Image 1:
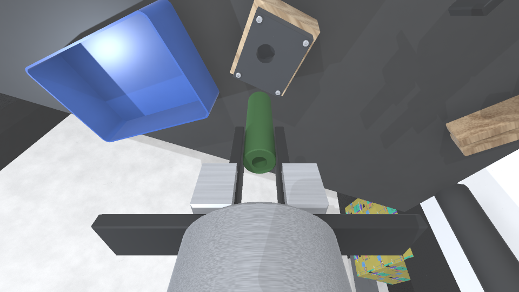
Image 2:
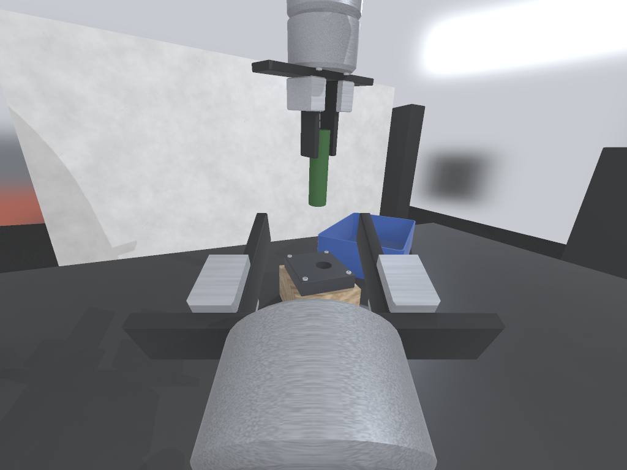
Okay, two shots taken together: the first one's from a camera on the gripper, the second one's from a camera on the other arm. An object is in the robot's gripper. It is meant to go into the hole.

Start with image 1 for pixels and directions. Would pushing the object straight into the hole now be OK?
No. Swing the object's back end 5.1 degrees left and 7.9 degrees away from the camera, pivoting on its tip. Move the object 4.1 mm left and 12.2 mm towards the camera. Then guide it straight in.
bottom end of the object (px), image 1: [259, 102]
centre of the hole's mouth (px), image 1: [265, 54]
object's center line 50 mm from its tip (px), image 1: [259, 136]
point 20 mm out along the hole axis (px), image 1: [263, 62]
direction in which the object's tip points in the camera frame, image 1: [0.00, -0.62, 0.78]
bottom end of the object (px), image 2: [317, 203]
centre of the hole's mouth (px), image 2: [323, 265]
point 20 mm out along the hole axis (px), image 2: [324, 249]
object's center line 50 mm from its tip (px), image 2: [319, 156]
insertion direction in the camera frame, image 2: [-0.03, 0.95, 0.31]
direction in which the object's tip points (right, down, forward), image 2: [-0.03, 0.89, 0.46]
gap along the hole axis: 70.2 mm
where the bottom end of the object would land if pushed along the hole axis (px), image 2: [315, 261]
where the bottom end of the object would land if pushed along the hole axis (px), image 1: [266, 66]
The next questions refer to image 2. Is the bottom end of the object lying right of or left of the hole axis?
left
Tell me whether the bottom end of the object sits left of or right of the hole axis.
left
